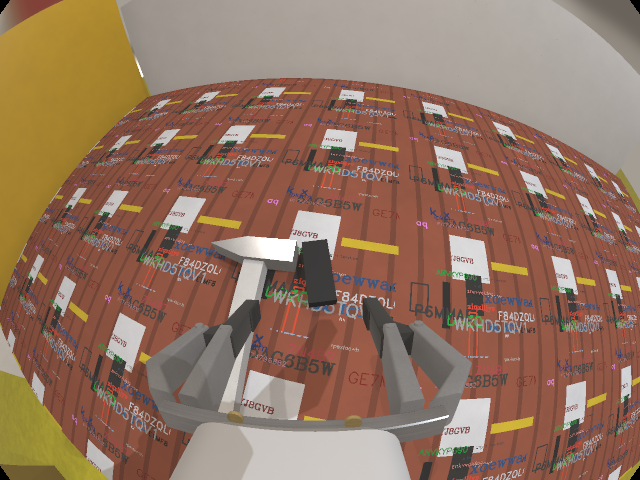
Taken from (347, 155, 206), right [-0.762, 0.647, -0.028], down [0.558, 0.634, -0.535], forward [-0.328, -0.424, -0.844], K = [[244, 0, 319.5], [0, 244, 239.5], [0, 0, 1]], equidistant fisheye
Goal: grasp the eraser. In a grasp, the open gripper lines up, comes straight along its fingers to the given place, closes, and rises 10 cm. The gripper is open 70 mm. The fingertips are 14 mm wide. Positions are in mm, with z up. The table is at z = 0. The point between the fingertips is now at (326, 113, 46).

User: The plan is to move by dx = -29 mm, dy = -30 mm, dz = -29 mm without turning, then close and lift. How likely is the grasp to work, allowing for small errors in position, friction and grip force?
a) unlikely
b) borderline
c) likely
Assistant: b

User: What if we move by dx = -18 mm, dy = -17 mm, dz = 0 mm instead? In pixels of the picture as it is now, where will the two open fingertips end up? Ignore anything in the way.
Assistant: (267, 276) and (364, 274)

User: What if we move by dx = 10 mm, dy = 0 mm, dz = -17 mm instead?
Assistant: (255, 323) and (349, 322)

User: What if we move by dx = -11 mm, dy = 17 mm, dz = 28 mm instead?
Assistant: (280, 305) and (402, 300)

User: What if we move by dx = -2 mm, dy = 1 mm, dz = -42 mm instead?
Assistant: (275, 322) and (358, 320)
